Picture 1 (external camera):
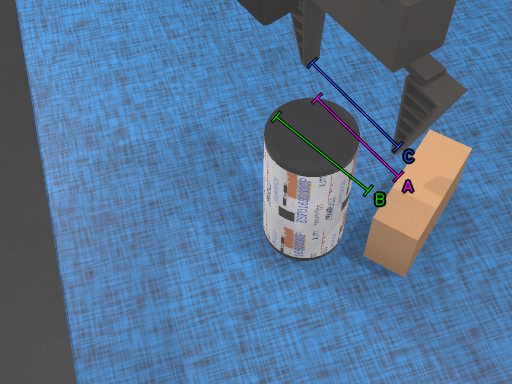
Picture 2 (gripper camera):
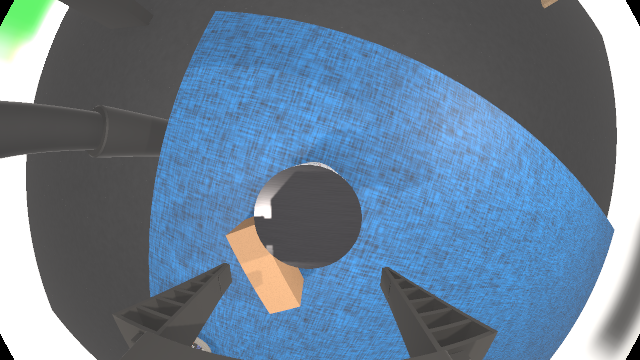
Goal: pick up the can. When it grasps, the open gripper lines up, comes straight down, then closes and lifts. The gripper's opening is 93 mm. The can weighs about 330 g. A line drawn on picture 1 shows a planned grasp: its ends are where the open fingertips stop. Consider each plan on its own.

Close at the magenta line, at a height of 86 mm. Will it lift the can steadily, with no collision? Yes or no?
No

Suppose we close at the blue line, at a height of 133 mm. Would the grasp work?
No.
